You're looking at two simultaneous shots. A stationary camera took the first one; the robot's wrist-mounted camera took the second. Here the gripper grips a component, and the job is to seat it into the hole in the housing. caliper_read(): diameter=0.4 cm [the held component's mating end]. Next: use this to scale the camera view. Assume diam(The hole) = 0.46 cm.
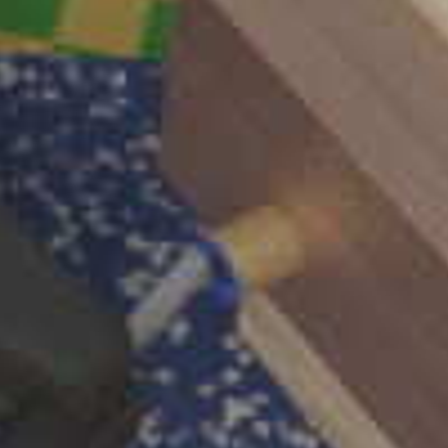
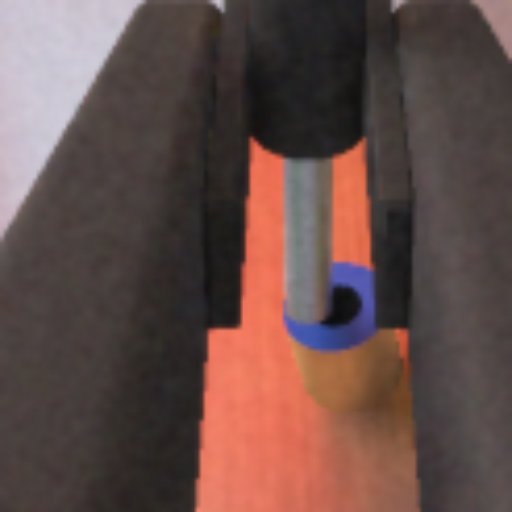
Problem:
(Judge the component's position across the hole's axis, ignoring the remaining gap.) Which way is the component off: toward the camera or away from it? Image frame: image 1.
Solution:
Toward the camera, 1 mm.
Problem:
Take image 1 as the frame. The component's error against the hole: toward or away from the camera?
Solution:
Toward
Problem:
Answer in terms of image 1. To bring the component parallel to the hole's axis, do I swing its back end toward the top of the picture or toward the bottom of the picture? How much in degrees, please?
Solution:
18° up
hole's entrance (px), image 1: [219, 270]
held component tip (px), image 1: [202, 256]
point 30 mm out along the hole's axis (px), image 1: [19, 380]
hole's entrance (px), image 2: [335, 306]
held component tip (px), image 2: [308, 314]
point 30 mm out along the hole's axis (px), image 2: [270, 58]
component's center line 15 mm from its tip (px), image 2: [308, 163]
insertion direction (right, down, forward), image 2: [0.17, 0.70, 0.69]
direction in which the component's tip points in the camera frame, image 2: [0.00, 0.88, 0.48]
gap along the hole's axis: 2 mm
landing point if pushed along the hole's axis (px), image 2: [311, 325]
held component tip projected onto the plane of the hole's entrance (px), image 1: [212, 251]
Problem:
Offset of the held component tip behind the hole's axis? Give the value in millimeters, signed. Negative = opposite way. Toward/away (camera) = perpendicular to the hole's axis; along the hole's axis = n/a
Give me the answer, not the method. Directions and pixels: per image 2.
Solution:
-1
